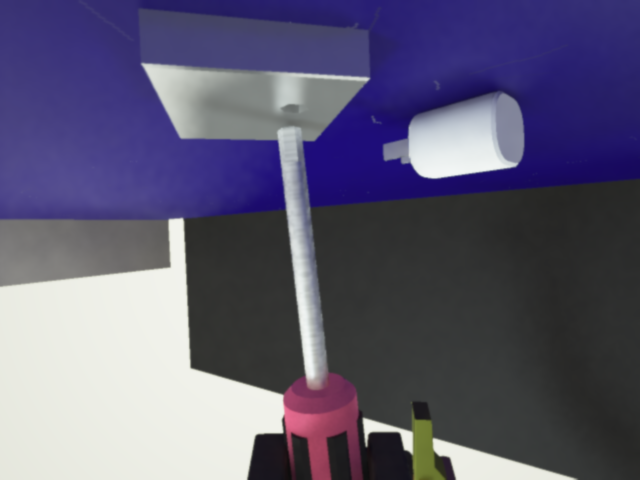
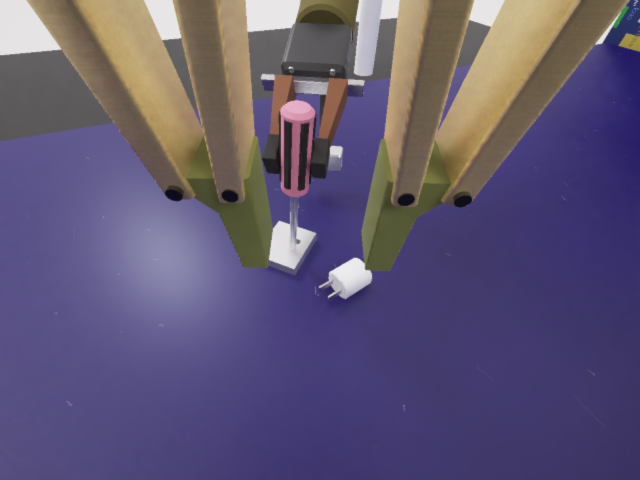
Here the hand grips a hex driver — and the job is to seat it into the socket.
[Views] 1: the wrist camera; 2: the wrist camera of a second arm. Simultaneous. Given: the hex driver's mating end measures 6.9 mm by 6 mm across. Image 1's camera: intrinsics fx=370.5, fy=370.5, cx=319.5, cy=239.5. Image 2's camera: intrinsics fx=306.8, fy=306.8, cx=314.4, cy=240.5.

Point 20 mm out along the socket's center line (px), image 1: (297, 185)
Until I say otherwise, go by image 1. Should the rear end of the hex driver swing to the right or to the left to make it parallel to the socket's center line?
Left
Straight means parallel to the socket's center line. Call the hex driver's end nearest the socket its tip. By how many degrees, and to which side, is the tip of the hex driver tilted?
4° to the left
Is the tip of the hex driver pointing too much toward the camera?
Yes
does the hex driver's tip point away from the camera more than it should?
no
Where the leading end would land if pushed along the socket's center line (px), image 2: (292, 248)
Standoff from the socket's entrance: 2.2 mm
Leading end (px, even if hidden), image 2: (292, 247)
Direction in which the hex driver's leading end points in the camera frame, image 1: [-0.11, -0.99, -0.07]
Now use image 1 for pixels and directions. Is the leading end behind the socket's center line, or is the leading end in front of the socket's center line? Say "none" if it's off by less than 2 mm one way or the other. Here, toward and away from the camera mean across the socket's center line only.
Behind
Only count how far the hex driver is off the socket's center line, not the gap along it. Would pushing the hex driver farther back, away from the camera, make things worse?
Yes
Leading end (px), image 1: (289, 128)
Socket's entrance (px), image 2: (297, 241)
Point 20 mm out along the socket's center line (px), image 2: (296, 228)
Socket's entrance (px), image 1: (294, 108)
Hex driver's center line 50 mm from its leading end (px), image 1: (308, 297)
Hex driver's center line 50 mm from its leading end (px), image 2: (294, 213)
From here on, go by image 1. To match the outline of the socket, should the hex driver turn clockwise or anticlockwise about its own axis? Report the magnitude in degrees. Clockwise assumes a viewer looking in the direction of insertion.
Clockwise, 14 deg
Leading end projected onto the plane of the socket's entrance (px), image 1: (288, 121)
